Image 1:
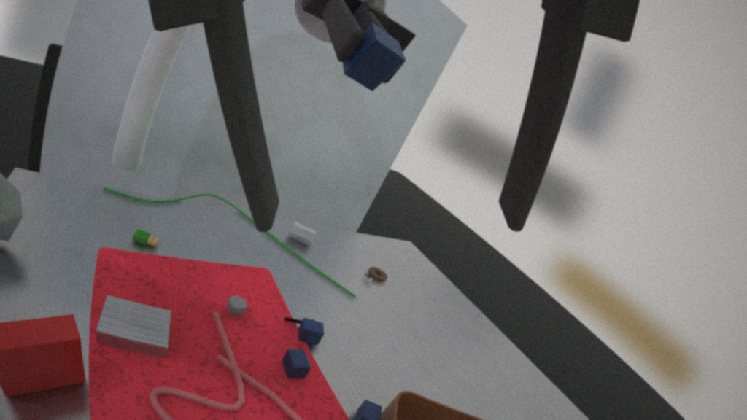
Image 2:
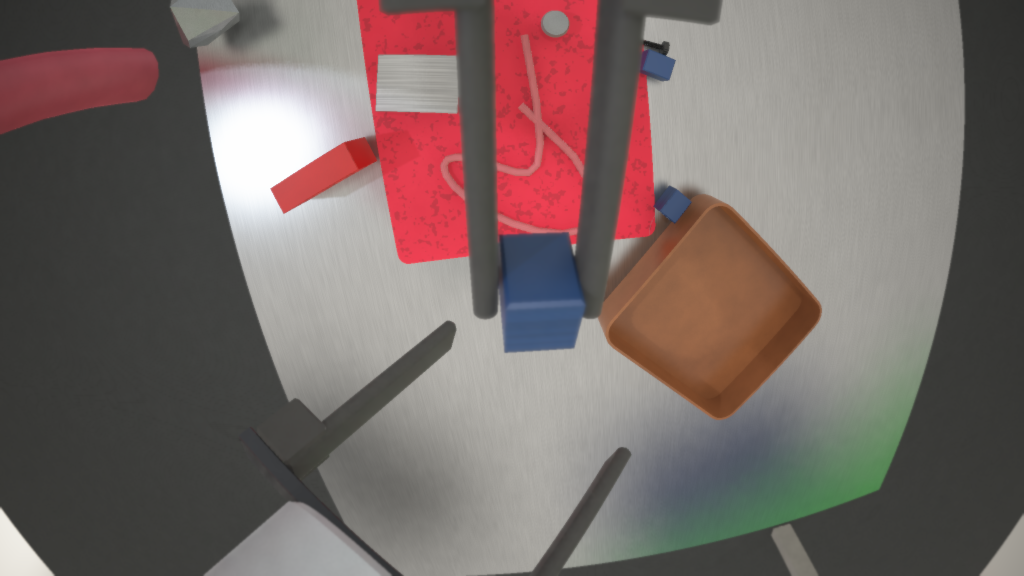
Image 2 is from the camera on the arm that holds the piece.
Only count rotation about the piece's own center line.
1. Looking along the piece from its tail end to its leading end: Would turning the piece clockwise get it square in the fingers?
yes

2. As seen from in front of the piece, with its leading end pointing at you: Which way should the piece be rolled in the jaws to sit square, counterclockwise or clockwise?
counterclockwise

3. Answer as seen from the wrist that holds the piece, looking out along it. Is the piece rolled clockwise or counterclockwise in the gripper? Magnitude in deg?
4.8° counterclockwise

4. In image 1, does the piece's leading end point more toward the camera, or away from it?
toward

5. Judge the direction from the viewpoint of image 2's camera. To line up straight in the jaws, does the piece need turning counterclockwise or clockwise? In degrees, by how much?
4.8° clockwise
